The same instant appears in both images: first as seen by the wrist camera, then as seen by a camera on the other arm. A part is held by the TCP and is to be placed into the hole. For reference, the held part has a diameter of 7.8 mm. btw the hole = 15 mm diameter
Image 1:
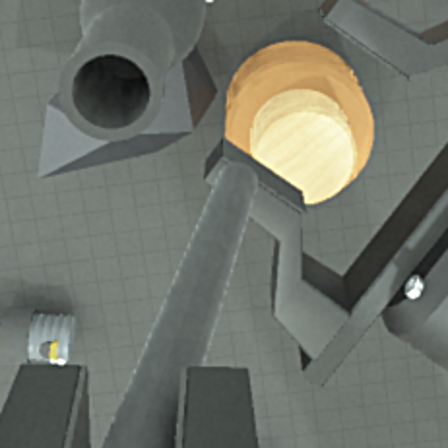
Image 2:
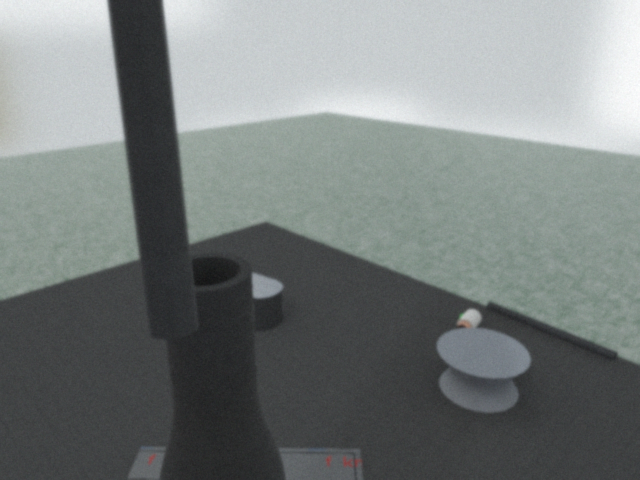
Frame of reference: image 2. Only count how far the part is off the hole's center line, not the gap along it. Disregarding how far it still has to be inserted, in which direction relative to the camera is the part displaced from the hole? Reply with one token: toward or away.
toward
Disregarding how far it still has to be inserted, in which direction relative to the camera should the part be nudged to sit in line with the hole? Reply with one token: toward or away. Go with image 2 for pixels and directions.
away
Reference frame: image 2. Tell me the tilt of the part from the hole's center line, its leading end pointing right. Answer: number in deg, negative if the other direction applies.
1
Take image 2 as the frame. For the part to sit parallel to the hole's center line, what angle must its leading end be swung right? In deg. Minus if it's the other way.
-1
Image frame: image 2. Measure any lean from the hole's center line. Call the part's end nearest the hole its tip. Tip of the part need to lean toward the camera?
No
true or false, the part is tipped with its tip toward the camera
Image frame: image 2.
true
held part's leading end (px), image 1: [237, 181]
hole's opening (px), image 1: [110, 92]
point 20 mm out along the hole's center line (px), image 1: [94, 132]
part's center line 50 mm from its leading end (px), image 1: [184, 328]
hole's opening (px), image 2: [205, 270]
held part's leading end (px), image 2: [173, 329]
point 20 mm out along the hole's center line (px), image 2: [198, 181]
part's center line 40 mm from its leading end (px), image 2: [144, 74]
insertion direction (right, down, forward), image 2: [0.01, 0.94, 0.35]
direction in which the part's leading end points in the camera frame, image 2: [0.06, 0.98, 0.20]
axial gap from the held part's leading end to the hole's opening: 3.1 mm
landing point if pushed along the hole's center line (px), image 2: [175, 346]
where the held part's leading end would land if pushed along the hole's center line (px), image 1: [237, 174]
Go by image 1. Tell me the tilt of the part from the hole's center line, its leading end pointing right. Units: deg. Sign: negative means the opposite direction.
9
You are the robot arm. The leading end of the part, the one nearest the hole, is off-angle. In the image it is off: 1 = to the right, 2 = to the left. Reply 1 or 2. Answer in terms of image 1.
1
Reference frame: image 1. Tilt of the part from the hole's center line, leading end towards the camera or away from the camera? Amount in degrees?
away, 1°
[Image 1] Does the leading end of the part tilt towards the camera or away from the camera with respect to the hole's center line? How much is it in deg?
away, 1°
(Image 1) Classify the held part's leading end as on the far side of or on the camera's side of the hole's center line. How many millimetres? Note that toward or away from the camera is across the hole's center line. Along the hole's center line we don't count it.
far side, 12.6 mm
